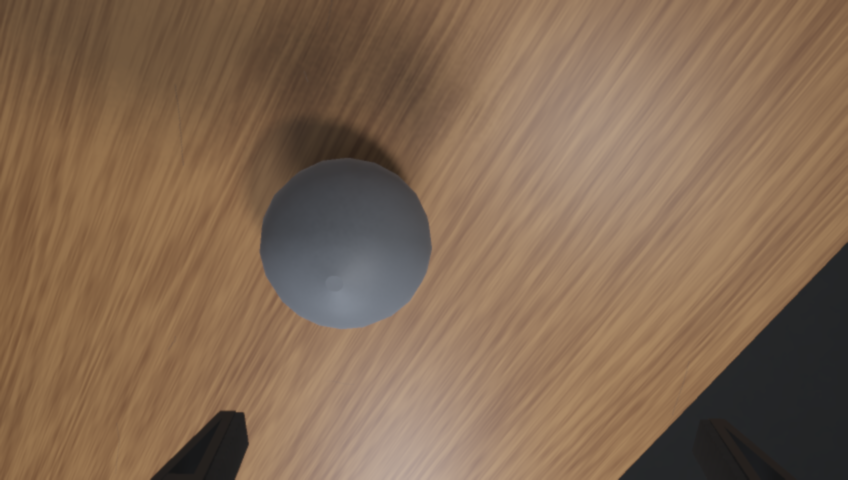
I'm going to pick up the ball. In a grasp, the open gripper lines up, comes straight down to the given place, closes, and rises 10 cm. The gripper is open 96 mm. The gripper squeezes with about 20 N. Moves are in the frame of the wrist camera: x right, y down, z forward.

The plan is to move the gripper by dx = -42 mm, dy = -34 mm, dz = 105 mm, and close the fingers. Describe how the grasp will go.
It's held firmly, and lifts cleanly.

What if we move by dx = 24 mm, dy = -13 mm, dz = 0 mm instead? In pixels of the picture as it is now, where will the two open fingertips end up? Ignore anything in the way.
(359, 365) and (807, 372)

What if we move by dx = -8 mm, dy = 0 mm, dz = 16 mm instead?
(232, 406) and (629, 412)

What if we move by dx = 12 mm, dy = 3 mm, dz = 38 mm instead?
(330, 395) and (673, 400)

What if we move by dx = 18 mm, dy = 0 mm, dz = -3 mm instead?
(330, 432) and (790, 439)

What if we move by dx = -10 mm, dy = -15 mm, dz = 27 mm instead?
(240, 337) and (607, 342)

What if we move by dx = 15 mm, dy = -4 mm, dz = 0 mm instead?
(319, 408) and (767, 415)
